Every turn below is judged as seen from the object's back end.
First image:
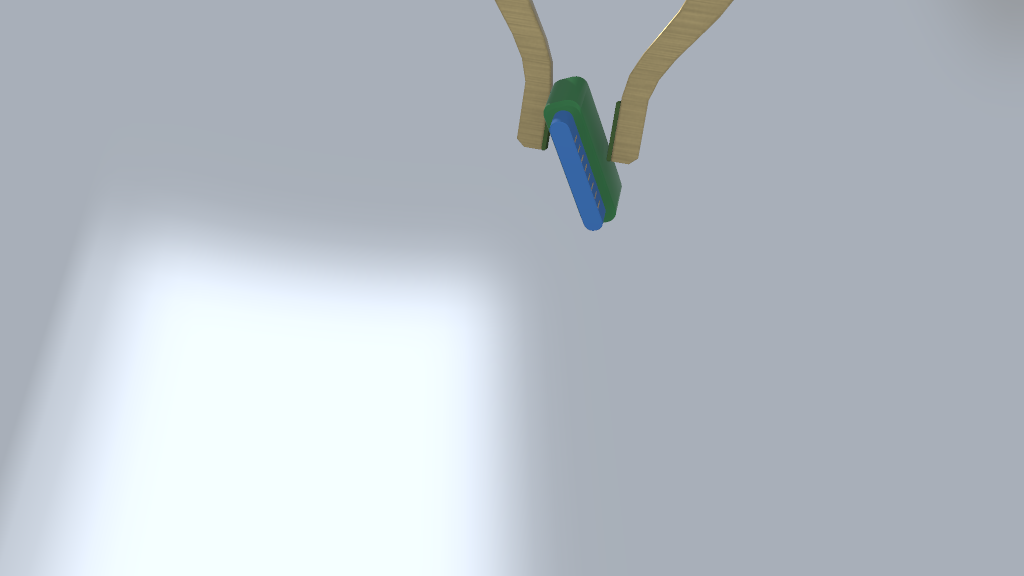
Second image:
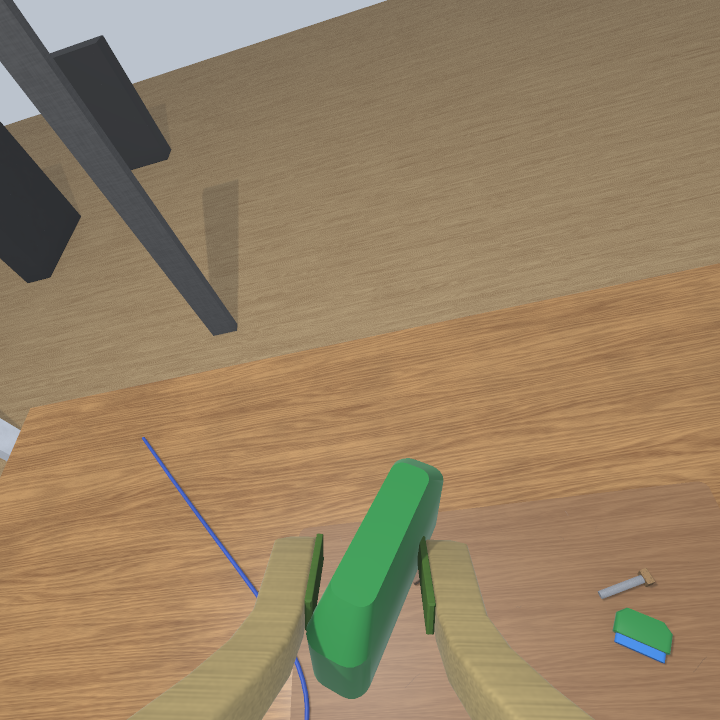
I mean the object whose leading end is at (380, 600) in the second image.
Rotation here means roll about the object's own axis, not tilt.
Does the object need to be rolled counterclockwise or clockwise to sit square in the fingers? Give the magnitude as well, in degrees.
counterclockwise, 24°
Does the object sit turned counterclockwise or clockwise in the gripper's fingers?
clockwise
